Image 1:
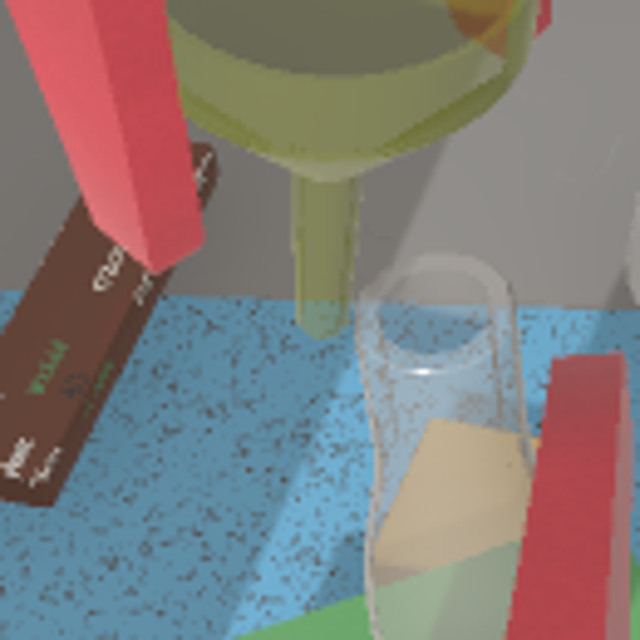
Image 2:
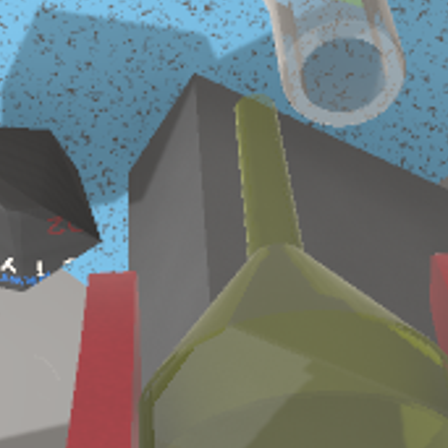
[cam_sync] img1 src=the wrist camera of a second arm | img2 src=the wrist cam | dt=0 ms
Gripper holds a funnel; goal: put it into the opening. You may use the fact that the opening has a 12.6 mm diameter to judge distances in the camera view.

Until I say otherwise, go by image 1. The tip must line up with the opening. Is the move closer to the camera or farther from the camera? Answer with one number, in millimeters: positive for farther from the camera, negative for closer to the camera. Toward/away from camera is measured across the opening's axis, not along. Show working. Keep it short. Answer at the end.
Image 1: tip at [322, 316], opening at [434, 310]
Image 2: tip at [255, 108], opening at [344, 75]
Let g be the gap along the axis, d the offset away from image 1's camera, and s the offset to the right in image 1
s ≈ -11.8 mm
In image 1 it looks 1.0 mm out along the axis: 0.67 g + 0.74 d + 0.03 s = 1.0
In image 2 it looks 1.6 mm out along the axis: 0.54 g - 0.61 d + 0.58 s = 1.6
Solving: g = 8.8 mm, d = -6.1 mm
So: 6.1

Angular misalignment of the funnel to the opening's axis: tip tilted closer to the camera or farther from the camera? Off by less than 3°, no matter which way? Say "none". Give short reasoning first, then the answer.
Tip at [322, 316]
30 mm back along its center line: [328, 136]
If it were straight, that would be at [285, 106]
The difference has a component of 32.0 px closer to the camera
At about 7.05 px/mm, that's 32.0 / 7.05 = 4.5 mm
Its rear end leans asin(4.5 / 30) = 9° that way, so its tip points farther from the camera
So: farther

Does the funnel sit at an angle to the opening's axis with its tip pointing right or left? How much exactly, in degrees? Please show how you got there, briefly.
Tip at [322, 316]
30 mm back along its center line: [328, 136]
If it were straight, that would be at [285, 106]
The difference has a component of 39.1 px right
At about 10.68 px/mm, that's 39.1 / 10.68 = 3.7 mm
Its rear end leans asin(3.7 / 30) = 7° that way, so its tip points left
So: left, 7°

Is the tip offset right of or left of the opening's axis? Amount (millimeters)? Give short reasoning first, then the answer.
Tip at [322, 316], opening at [434, 310]
Gap along the axis ≈ 8.8 mm
Pushed straight in, it lands at [332, 371]
Its miss has a component of 110.2 px left
Scale that way ≈ 9.34 px/mm
Offset = 110.2 / 9.34 = 11.8 mm
So: left, 11.8 mm
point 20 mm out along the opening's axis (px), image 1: [418, 181]
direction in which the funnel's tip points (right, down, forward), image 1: [-0.15, 0.67, 0.72]
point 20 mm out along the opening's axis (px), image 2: [363, 154]
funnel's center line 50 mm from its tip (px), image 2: [299, 417]
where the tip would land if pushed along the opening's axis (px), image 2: [250, 74]

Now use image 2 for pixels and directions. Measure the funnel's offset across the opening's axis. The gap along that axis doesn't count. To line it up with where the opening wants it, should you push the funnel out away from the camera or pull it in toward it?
Push out

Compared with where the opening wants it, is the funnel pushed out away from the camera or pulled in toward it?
Pulled in
